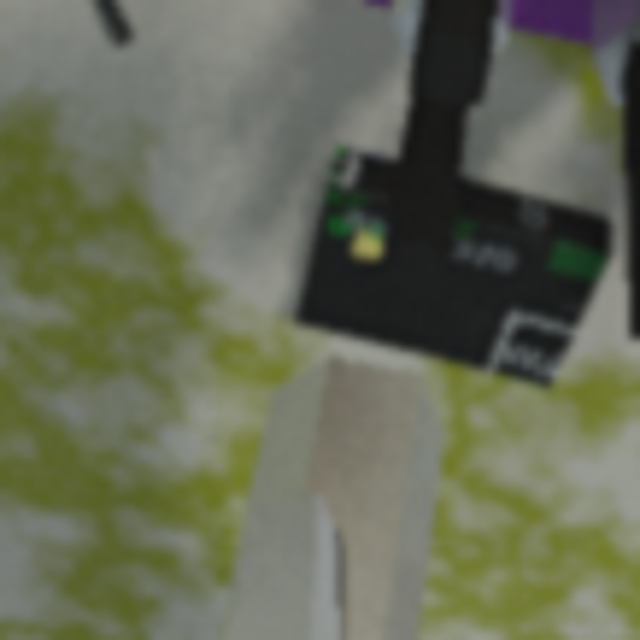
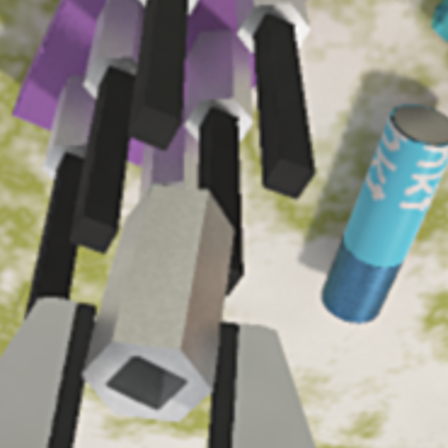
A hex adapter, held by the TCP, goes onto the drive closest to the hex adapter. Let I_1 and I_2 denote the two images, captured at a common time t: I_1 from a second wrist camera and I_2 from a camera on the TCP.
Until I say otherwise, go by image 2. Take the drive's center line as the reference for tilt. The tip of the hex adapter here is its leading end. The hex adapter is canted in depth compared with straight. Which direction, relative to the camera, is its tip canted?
Away from the camera
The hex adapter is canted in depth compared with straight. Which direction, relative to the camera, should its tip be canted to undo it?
Toward the camera
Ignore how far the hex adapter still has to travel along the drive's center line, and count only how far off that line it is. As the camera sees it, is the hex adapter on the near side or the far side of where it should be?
the near side
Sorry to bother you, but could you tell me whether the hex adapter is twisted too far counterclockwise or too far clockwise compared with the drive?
Clockwise
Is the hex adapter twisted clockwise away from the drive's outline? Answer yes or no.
Yes
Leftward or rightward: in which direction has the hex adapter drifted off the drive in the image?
Rightward
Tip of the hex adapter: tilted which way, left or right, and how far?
6° to the right
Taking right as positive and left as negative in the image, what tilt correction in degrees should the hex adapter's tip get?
-6°
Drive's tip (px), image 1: [412, 271]
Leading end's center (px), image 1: [359, 409]
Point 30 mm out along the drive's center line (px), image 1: [372, 525]
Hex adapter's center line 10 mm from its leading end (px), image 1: [341, 515]
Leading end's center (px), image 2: [179, 223]
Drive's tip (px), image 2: [155, 128]
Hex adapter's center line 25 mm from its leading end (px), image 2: [150, 365]
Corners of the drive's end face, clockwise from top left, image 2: [143, 105], [183, 121], [165, 151], [126, 136]
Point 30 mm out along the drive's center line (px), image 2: [142, 272]
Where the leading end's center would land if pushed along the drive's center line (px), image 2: [184, 125]
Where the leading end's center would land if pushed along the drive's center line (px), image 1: [390, 237]
